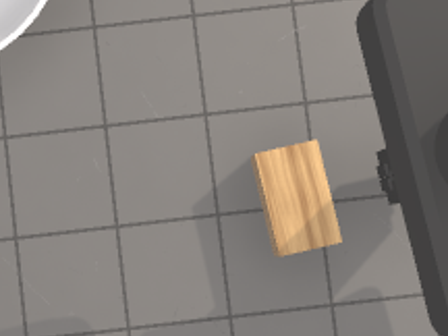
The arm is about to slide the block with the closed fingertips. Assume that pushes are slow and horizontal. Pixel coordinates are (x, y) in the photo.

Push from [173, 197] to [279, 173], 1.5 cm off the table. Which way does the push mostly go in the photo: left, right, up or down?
right

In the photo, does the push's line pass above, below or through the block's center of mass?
Above it

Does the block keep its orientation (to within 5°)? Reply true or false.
false
